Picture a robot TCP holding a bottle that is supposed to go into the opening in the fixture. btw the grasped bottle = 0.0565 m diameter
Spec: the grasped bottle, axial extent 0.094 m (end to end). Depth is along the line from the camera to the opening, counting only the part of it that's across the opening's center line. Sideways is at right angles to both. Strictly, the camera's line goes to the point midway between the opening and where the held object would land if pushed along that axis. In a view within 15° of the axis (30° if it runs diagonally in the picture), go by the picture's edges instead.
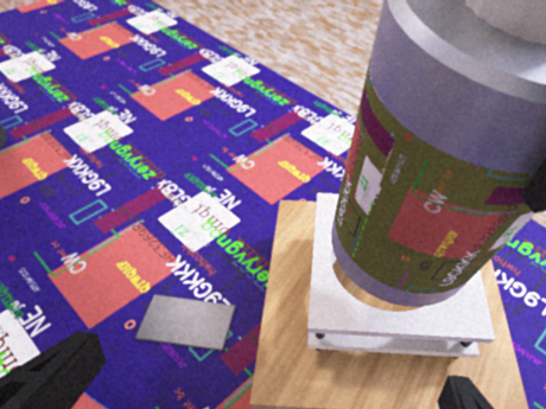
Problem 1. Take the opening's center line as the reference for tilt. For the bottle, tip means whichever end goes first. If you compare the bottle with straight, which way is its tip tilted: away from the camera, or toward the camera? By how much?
Away from the camera, 2 degrees

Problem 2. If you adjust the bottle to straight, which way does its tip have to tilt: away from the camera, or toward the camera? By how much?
Toward the camera, 2 degrees

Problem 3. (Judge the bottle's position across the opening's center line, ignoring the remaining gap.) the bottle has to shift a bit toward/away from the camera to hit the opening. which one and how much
away, 15.7 mm

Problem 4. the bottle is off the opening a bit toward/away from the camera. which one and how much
toward, 15.7 mm

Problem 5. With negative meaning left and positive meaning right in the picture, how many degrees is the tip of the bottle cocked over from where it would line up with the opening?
-6°

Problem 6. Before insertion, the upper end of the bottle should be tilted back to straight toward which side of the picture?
Left

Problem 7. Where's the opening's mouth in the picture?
[390, 258]

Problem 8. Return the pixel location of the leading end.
[401, 243]

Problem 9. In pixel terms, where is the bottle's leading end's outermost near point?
[383, 298]

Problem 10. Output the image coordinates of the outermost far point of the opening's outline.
[404, 217]

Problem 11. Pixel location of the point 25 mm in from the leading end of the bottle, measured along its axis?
[424, 201]

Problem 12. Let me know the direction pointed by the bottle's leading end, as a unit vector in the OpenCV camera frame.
[-0.11, 0.47, 0.88]

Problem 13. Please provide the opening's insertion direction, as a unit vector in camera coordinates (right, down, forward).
[-0.03, 0.54, 0.84]

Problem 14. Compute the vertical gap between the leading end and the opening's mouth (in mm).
31.0

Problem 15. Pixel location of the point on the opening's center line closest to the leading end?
[404, 214]

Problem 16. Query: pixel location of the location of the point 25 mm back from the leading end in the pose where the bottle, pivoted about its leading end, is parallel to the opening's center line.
[417, 196]

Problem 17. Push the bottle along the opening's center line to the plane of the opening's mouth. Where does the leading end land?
[386, 285]
